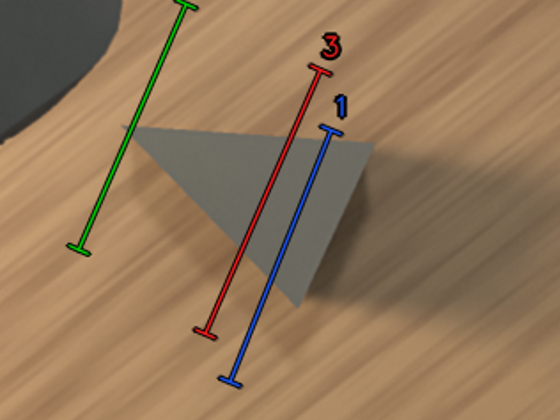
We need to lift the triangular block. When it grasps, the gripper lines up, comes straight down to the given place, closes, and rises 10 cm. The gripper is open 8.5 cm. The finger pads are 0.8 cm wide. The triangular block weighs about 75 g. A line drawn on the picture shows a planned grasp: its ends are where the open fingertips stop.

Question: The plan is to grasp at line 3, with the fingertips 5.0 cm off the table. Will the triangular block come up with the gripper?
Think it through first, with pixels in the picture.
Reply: Open fingertips: (205, 333) and (320, 70)
Way in: clear.
Between the pads: nothing. They close 0.8 cm short of it.
Answer: No
